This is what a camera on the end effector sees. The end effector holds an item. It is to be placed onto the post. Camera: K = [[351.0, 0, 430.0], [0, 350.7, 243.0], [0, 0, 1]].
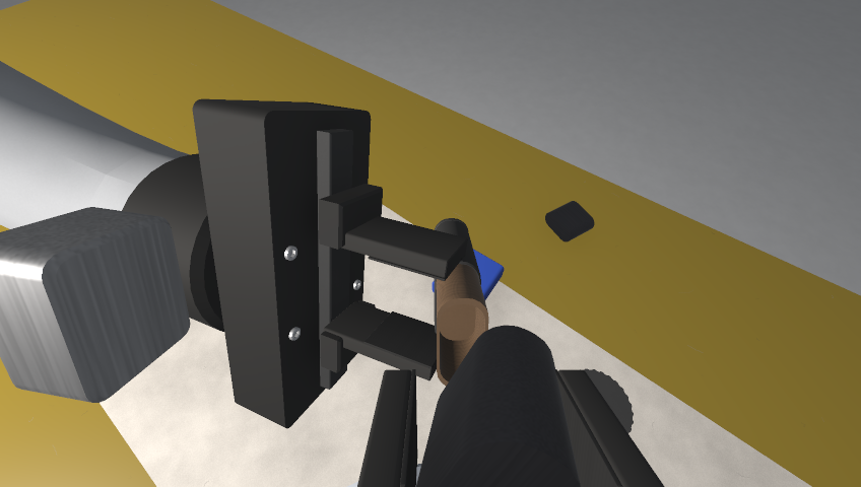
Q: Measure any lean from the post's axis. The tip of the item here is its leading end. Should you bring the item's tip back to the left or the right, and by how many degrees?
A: The left, 10°

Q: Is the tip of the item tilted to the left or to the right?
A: The tip is tilted to the right.

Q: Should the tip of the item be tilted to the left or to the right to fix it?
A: The tip should be tilted to the left.

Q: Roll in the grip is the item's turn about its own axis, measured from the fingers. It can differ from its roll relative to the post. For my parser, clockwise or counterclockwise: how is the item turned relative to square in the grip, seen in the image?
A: clockwise

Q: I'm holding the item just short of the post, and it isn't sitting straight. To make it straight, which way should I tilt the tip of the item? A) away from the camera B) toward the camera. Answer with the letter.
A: B

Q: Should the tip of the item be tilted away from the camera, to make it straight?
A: No

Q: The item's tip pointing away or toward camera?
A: away

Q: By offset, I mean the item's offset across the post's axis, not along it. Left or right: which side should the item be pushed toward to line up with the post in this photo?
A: left

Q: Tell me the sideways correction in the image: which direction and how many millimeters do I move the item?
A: Left, 6 mm

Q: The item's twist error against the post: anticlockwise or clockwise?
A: The twist error is clockwise.

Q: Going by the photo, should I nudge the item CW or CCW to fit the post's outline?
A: Nudge it 26° CCW.

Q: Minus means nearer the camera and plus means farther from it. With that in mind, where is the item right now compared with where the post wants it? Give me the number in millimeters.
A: -1 mm

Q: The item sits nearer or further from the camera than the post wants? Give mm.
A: Nearer, 1 mm.

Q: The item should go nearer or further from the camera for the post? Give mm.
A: Further, 1 mm.
